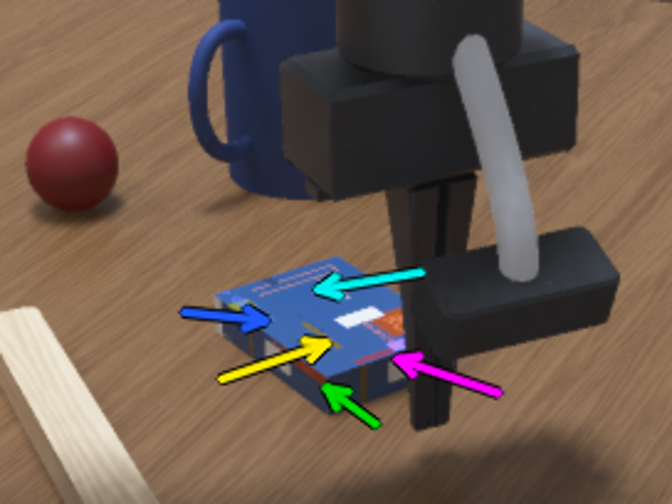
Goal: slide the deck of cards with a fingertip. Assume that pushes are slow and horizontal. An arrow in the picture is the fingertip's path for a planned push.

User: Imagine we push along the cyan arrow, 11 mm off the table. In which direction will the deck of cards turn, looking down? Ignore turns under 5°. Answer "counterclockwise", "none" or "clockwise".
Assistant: counterclockwise

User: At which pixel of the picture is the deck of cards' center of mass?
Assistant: (333, 331)

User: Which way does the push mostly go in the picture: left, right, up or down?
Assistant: left

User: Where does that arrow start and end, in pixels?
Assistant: From (421, 272) to (318, 289)
